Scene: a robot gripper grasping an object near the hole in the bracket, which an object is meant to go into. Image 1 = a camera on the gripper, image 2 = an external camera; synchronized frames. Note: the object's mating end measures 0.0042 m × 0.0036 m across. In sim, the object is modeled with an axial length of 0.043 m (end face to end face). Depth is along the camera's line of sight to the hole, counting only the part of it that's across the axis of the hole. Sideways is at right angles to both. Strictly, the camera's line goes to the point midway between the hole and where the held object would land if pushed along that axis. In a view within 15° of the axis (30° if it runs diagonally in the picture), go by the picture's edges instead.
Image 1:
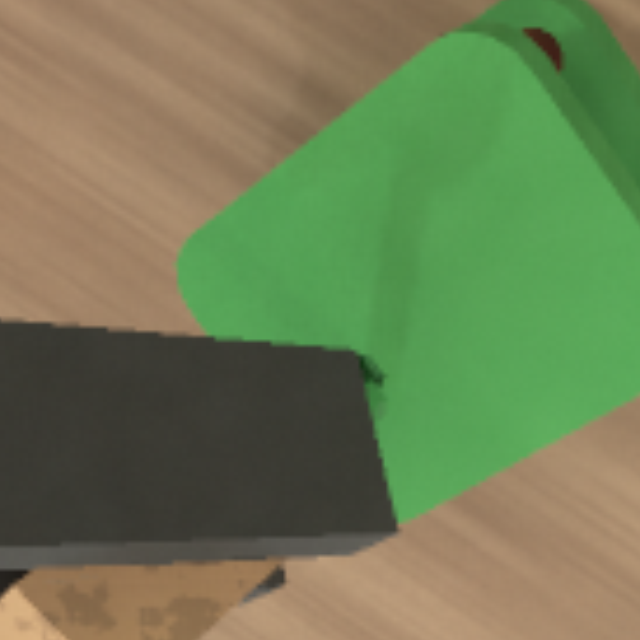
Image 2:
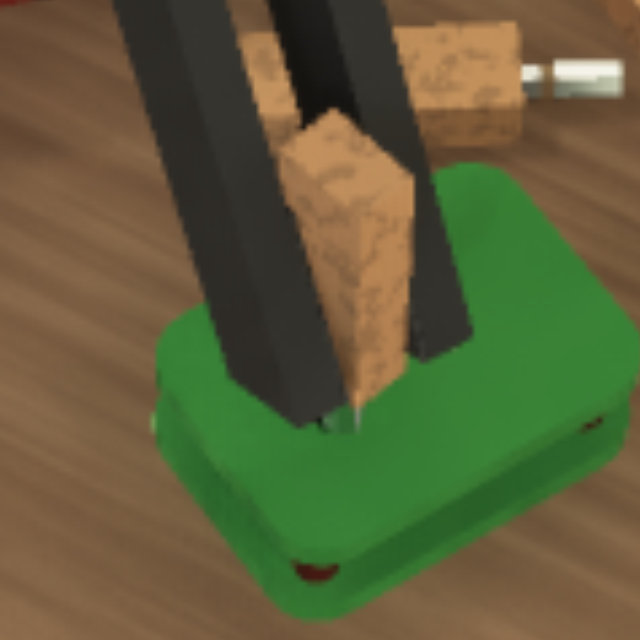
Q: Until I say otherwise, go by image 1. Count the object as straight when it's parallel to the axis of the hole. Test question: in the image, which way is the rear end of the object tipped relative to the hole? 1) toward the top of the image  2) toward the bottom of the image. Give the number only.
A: 1
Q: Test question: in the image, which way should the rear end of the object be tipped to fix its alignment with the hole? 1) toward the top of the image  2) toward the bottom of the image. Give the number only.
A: 2
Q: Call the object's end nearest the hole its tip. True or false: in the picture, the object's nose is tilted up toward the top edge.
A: False
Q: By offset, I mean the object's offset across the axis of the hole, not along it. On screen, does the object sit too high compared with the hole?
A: No
